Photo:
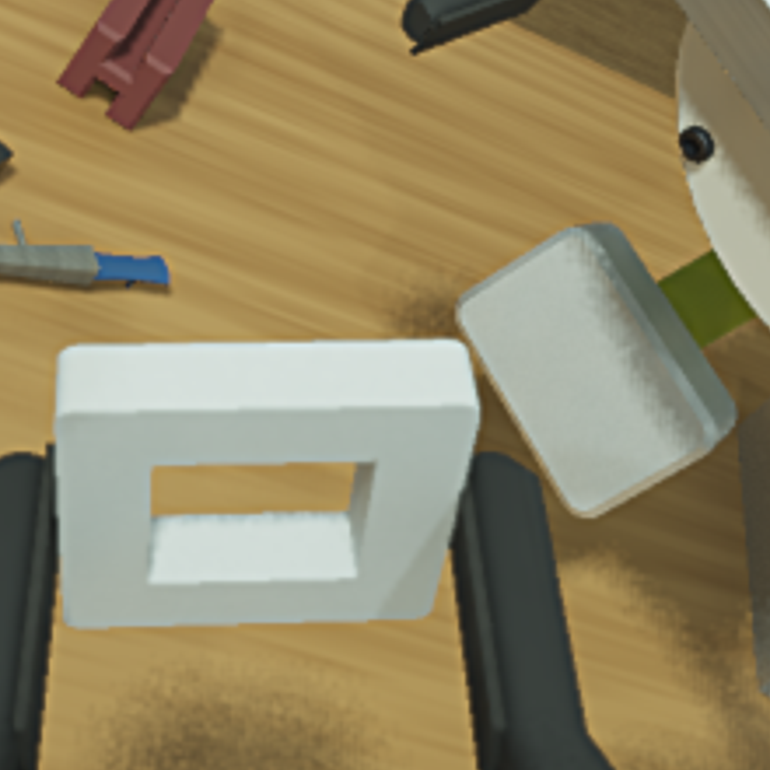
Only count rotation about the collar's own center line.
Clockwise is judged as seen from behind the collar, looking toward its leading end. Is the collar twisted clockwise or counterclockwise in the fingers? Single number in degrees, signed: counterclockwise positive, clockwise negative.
-3
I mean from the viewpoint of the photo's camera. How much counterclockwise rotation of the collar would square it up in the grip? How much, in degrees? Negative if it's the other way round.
+3
